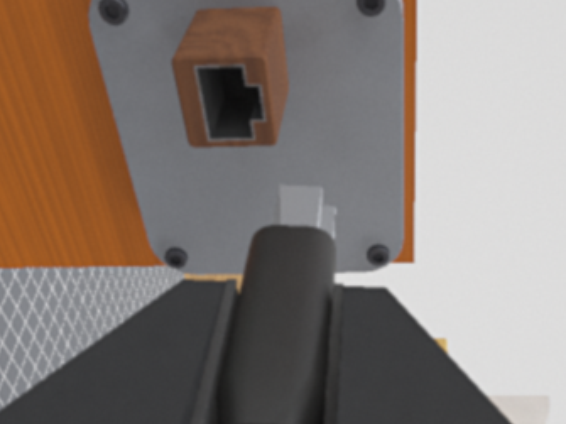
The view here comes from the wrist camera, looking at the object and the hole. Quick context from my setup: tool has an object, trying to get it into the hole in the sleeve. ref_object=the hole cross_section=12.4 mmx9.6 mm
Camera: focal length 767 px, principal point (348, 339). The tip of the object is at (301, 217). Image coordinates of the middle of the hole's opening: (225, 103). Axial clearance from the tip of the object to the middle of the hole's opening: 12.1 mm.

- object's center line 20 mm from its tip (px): (291, 288)
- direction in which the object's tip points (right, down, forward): [0.02, -0.63, 0.78]
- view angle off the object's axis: 30 degrees
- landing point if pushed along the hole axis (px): (307, 177)
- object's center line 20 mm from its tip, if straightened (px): (288, 296)

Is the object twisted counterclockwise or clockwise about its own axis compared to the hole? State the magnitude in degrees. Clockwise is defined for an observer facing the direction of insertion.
5 degrees clockwise

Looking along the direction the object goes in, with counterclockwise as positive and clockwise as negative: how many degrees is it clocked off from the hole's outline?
-5°

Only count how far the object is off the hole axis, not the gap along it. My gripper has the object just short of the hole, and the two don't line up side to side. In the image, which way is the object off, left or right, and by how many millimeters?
Right, 16.0 mm

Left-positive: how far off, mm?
-16.0 mm

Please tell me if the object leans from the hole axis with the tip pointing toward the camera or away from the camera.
away

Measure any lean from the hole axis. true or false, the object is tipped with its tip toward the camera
false

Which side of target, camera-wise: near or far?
Far.

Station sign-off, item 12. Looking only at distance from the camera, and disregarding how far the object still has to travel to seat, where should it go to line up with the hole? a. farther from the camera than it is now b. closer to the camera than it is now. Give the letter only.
b
